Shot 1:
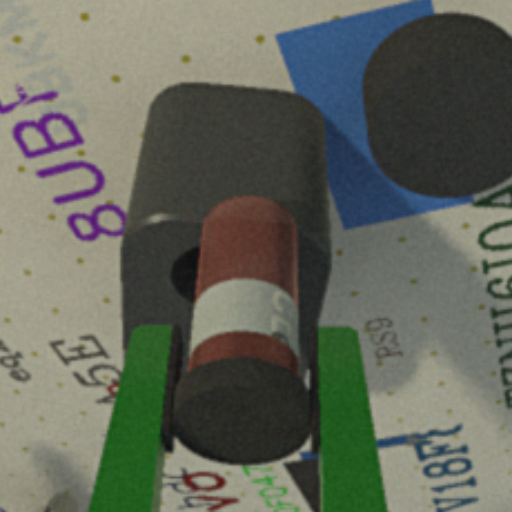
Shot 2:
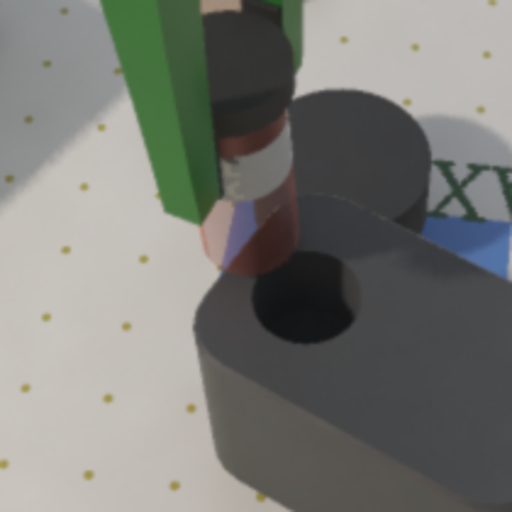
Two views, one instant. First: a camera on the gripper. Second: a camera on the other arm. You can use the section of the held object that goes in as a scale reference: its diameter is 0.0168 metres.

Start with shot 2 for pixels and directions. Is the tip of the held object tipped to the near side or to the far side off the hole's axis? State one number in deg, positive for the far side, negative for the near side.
-1
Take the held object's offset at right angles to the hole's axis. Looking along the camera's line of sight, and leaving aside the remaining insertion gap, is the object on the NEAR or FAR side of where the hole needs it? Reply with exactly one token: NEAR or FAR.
FAR
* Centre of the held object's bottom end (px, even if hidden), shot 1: (250, 228)
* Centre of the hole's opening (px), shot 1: (218, 278)
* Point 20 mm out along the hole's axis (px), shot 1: (212, 361)
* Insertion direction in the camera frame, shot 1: [0.00, -0.69, 0.72]
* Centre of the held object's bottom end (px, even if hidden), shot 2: (251, 238)
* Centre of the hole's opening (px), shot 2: (306, 296)
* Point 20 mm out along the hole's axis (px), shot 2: (304, 227)
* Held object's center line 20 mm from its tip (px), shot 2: (239, 164)
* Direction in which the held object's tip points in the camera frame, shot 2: [0.03, 0.52, 0.85]
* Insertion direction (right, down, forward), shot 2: [0.00, 0.51, 0.86]
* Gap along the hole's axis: 0.04 cm
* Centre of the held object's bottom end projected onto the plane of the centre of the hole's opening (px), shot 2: (251, 239)
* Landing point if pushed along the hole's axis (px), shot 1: (250, 226)
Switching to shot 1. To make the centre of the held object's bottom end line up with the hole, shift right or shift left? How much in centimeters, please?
0.53 cm left
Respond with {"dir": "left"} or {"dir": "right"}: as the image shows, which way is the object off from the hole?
{"dir": "right"}
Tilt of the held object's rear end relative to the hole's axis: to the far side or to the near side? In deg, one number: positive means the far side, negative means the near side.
-2
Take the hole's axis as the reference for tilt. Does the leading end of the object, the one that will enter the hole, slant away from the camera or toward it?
away
